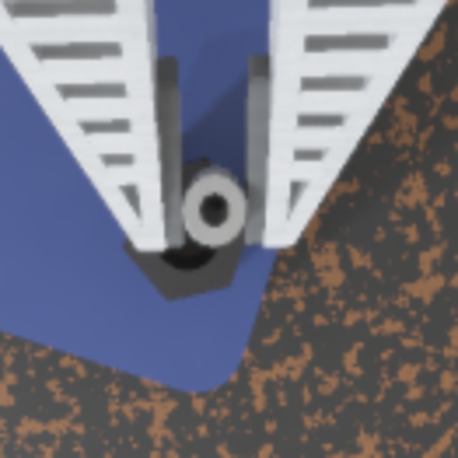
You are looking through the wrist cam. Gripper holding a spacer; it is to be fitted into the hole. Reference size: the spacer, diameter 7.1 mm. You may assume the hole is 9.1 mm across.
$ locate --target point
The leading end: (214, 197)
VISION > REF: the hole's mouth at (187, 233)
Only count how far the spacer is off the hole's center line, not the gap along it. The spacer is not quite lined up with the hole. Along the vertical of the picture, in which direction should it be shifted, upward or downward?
Downward
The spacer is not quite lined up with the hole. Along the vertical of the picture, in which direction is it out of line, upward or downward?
Upward
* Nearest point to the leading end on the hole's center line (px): (187, 233)
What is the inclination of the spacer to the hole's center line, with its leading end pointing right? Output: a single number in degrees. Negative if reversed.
1.4
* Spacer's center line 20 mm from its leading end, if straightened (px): (218, 208)
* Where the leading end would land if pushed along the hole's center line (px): (214, 197)
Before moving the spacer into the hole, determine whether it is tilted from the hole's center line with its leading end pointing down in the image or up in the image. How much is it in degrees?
0.0°
